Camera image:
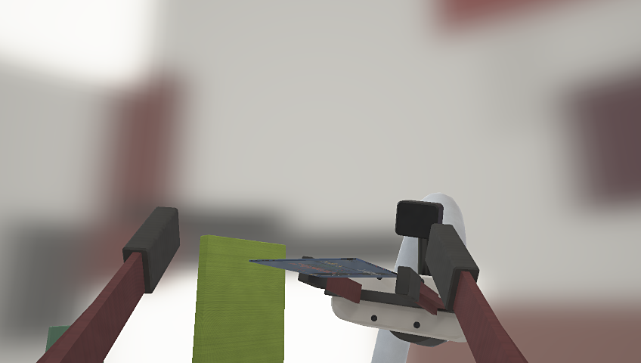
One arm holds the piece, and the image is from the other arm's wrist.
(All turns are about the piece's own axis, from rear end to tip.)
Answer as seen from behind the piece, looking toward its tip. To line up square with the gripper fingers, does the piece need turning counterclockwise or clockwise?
counterclockwise
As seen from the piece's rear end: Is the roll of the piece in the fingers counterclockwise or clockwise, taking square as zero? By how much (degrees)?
clockwise, 6°
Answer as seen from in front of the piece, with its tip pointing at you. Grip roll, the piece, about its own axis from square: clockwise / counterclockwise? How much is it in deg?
counterclockwise, 6°
